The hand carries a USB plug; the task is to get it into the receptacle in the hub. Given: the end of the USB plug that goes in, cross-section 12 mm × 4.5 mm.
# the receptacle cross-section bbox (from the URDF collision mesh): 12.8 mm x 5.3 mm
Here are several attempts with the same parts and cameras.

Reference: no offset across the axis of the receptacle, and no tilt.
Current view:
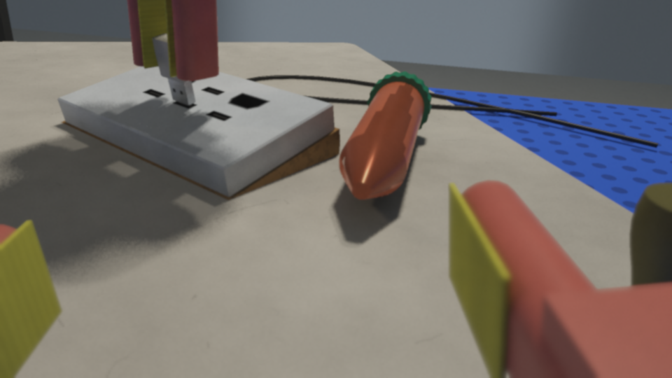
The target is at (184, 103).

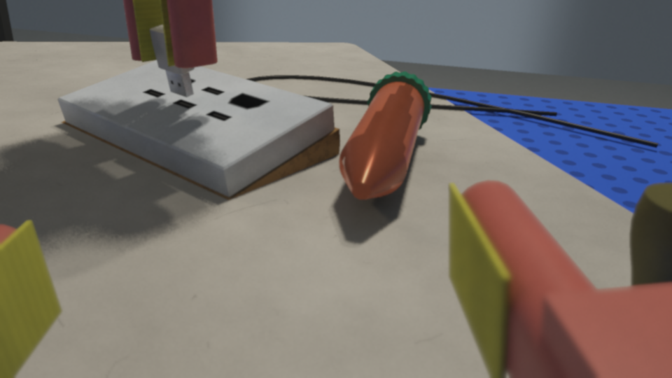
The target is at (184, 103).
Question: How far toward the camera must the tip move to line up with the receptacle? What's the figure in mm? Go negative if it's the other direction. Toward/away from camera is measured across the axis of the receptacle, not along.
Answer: 0.1
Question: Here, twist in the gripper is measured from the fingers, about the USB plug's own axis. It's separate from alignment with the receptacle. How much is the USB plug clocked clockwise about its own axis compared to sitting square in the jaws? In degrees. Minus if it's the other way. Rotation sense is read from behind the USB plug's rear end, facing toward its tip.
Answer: 0.0
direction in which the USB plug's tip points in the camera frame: [0.06, 0.83, 0.56]
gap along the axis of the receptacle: 5.4 mm

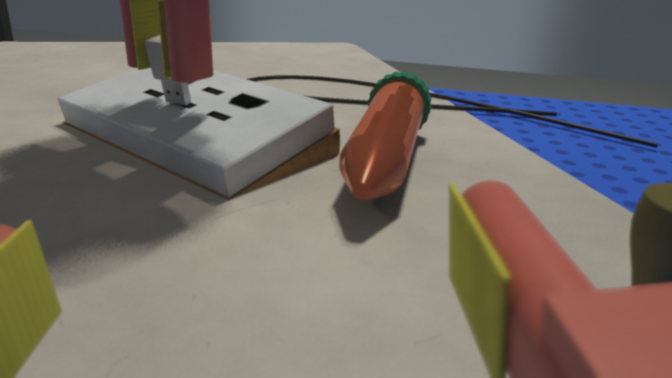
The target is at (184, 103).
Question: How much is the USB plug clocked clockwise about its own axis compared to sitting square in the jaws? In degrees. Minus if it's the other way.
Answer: -12.9
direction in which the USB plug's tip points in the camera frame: [0.05, 0.83, 0.55]
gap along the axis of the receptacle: 1.3 mm

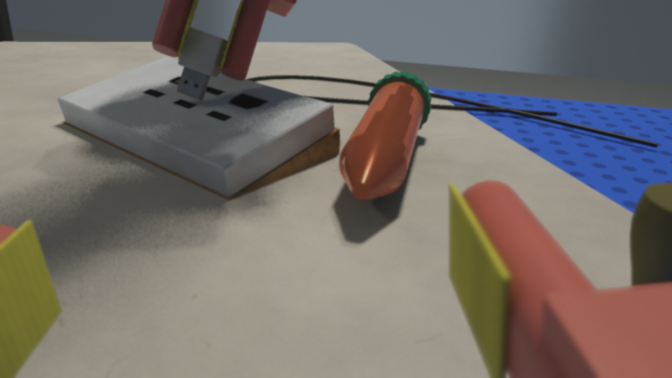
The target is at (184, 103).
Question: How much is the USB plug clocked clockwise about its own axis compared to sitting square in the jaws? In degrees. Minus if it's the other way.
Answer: 24.4
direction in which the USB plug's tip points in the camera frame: [-0.33, 0.93, 0.13]
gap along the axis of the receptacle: 3.8 mm

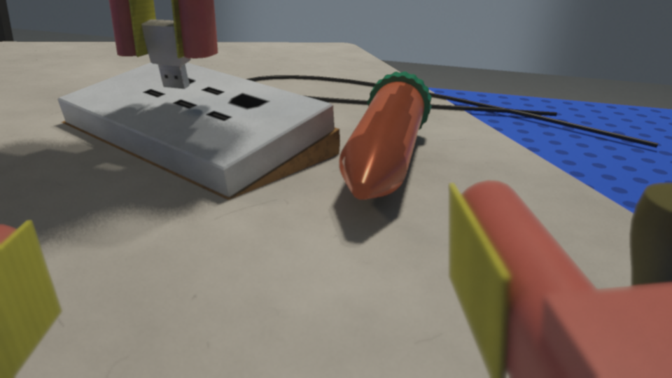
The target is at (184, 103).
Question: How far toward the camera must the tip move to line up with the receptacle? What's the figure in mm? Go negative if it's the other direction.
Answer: 4.1
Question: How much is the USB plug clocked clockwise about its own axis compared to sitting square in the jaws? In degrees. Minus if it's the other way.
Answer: 9.1
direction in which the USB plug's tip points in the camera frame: [0.05, 0.83, 0.55]
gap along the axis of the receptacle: 7.5 mm

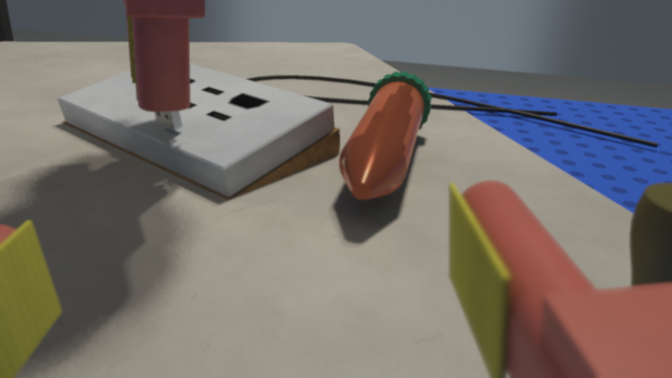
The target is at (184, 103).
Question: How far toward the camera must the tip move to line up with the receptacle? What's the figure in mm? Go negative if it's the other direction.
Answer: -25.0
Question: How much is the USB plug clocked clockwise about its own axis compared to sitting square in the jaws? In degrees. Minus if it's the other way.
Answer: -31.2
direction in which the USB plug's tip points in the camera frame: [0.06, 0.84, 0.54]
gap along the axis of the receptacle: 2.3 mm

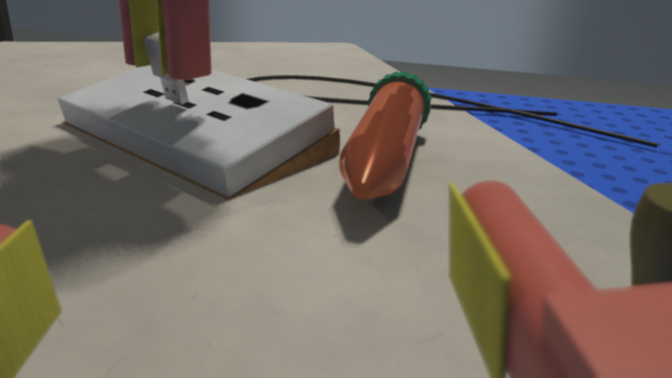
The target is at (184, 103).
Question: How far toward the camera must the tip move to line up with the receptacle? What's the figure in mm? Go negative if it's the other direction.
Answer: -1.9
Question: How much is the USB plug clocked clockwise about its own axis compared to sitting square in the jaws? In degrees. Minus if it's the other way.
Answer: 0.0
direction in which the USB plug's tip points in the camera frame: [0.06, 0.82, 0.57]
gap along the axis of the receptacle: 3.3 mm
